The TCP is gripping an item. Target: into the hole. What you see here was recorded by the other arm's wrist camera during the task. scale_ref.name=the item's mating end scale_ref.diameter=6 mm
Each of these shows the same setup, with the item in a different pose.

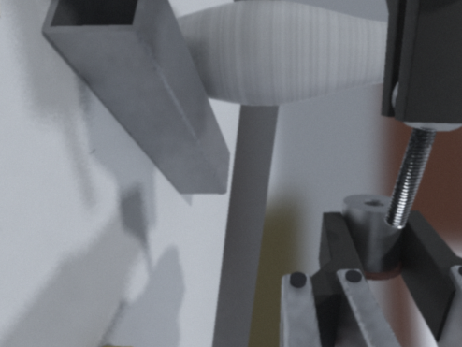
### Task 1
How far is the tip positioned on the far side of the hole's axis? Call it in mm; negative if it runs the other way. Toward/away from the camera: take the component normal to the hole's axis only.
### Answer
-26
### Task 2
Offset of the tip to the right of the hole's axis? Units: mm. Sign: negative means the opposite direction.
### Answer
+7
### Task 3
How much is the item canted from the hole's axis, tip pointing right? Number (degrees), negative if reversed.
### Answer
-9
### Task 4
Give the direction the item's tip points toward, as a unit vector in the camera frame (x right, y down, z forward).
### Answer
[-0.13, 0.86, 0.49]

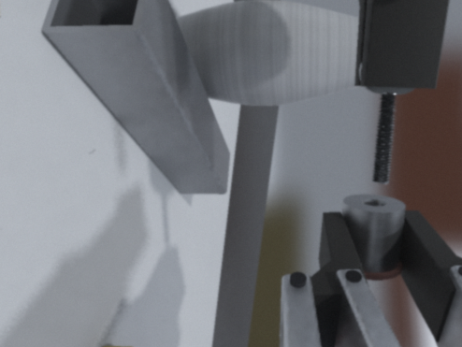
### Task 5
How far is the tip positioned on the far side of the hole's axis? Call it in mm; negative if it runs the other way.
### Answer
-4
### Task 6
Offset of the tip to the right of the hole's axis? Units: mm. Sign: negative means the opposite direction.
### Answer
+2
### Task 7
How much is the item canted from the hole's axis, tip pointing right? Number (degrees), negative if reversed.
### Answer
0
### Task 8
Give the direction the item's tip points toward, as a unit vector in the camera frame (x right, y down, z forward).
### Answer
[-0.03, 0.97, 0.23]

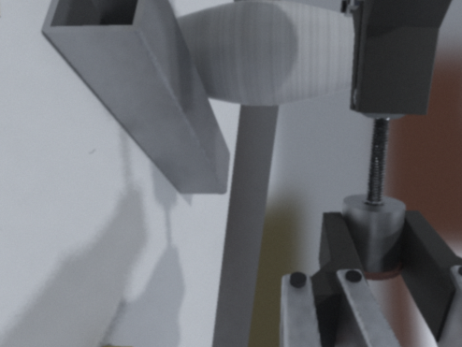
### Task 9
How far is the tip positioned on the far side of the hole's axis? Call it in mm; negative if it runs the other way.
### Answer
0
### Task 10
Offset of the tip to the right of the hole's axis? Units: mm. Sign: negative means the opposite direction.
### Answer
0
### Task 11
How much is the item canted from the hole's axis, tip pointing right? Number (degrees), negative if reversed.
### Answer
0
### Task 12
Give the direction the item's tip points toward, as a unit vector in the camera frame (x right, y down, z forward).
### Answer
[-0.03, 0.97, 0.24]

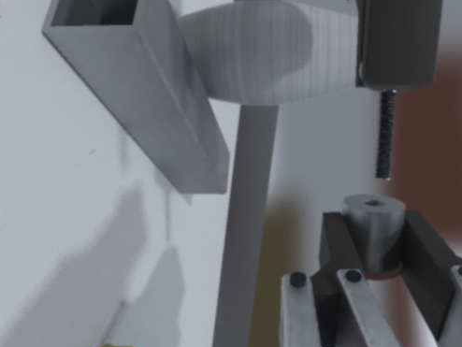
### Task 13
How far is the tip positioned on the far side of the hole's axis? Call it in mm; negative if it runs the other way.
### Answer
-2
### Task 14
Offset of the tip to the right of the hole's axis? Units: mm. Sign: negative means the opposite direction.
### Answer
+2
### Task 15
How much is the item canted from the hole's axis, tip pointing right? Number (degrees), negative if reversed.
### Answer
+2
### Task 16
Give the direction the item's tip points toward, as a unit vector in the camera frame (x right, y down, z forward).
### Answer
[-0.03, 0.99, 0.13]

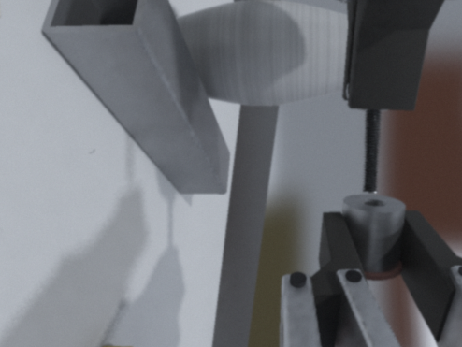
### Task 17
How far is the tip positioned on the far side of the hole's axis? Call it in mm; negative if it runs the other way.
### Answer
+1
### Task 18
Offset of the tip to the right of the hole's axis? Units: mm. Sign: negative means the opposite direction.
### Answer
-2
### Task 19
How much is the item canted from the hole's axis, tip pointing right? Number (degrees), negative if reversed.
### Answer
+3
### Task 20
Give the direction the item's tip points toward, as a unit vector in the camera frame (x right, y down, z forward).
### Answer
[-0.04, 1.00, 0.03]

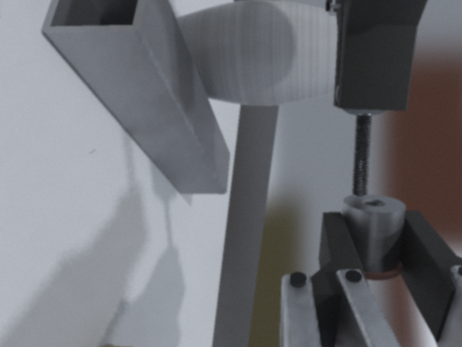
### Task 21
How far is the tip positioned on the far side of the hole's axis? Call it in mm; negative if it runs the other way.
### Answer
+4
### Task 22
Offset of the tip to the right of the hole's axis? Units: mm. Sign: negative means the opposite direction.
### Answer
-5
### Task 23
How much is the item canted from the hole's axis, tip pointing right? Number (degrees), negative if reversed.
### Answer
+2
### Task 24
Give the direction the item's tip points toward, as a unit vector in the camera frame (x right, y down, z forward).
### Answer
[0.00, 0.96, 0.28]

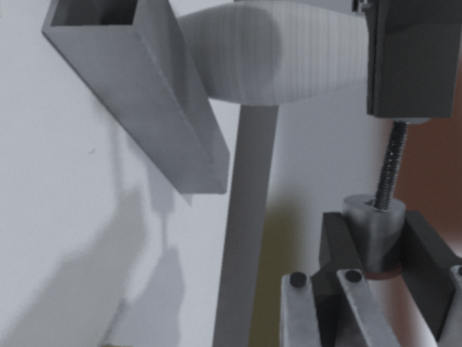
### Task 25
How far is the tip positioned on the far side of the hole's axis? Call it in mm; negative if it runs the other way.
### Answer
-8
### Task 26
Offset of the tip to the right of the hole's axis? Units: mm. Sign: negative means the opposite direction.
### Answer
+2
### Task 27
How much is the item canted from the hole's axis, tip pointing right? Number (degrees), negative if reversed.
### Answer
-7
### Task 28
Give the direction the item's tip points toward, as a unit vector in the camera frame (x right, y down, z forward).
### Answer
[-0.16, 0.96, 0.24]
